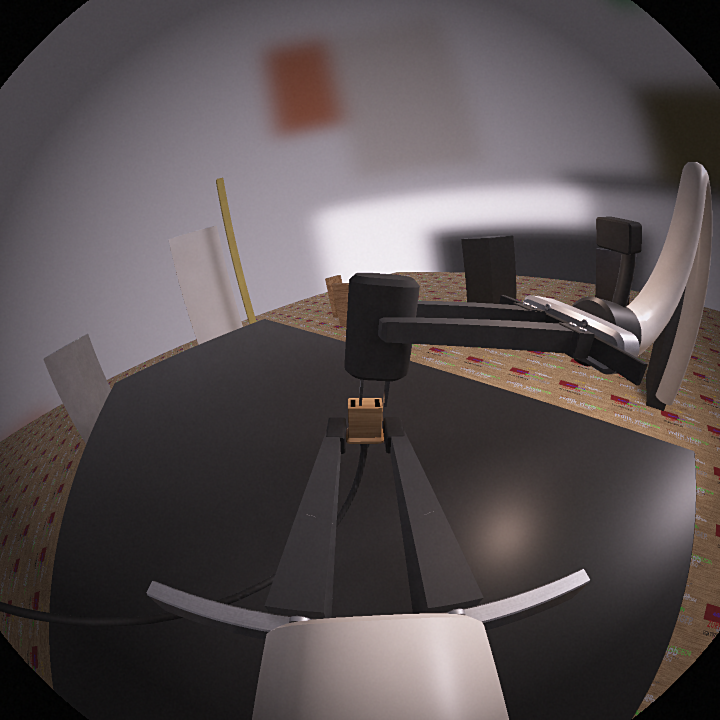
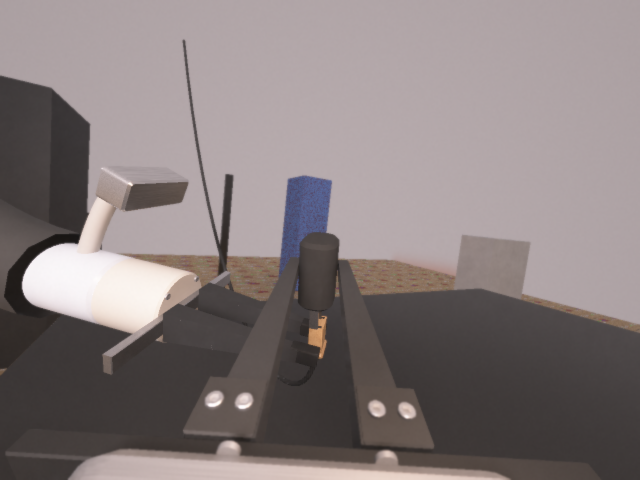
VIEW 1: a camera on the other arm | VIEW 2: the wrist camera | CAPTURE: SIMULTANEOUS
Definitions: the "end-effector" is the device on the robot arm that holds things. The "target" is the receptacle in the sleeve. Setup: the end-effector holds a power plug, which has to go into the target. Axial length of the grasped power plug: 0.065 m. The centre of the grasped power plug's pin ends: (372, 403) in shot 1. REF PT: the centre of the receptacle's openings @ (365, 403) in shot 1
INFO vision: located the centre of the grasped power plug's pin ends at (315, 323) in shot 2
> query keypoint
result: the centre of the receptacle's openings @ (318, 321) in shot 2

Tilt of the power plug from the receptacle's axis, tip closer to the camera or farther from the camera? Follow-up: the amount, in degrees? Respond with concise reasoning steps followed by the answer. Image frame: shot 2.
If it were straight, the power plug would be seen about 58° from end-on
It's seen about 54° from end-on
Its back end leans 58 - 54 = 4° closer to the camera, so its tip points farther from the camera
Answer: Farther, 4°

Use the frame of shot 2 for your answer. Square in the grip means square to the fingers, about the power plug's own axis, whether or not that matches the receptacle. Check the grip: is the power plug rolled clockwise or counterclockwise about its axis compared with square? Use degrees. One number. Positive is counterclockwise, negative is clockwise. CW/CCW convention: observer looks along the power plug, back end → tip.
-10

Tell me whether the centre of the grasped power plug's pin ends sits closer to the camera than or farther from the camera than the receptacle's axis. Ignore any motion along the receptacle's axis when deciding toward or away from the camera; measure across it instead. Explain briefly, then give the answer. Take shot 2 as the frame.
Shot 2: tip at (315, 323), receptacle at (318, 321)
Shot 1: tip at (372, 403), receptacle at (365, 403)
Let g be the gap along the axis, d the offset away from shot 2's camera, and s the offset to the right in shot 2
s ≈ -2.0 mm
In shot 2 it looks -1.3 mm out along the axis: 0.85 g + 0.53 d = -1.3
In shot 1 it looks 3.8 mm across the axis (right is positive): -0.98 d - 0.18 s = 3.8
Solving: g = 0.7 mm, d = -3.5 mm
Answer: Closer
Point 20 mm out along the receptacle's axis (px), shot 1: (365, 368)
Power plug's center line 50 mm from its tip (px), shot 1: (381, 308)
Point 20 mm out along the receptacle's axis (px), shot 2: (320, 296)
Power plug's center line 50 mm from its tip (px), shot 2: (319, 259)
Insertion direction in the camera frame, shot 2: [-0.07, 0.96, 0.25]
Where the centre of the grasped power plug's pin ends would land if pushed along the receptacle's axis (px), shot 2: (315, 324)
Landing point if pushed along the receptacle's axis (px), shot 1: (372, 404)
